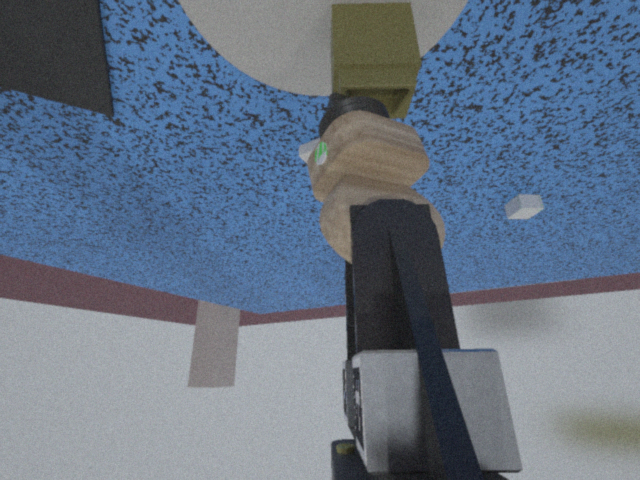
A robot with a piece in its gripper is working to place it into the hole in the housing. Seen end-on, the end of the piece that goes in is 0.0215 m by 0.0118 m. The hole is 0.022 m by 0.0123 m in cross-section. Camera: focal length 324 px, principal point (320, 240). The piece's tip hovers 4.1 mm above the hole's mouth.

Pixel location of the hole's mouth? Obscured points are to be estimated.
(375, 103)
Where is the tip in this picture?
(348, 112)
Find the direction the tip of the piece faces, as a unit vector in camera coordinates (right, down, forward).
[-0.19, -0.88, 0.44]
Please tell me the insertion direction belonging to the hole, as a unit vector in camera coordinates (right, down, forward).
[-0.01, -0.93, 0.38]
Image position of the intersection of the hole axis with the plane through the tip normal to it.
(376, 112)
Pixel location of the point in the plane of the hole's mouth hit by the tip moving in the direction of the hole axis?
(348, 103)
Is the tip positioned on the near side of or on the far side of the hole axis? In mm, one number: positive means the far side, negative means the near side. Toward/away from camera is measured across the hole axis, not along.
-2
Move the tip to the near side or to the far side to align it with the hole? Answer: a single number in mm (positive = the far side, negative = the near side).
2
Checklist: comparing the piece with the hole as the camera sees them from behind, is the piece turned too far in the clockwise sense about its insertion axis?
Yes
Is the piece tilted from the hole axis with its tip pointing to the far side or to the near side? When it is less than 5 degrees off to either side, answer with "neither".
neither
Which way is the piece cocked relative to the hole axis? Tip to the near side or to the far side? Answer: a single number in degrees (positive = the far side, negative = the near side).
3
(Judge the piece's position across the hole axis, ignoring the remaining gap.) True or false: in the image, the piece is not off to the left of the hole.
False
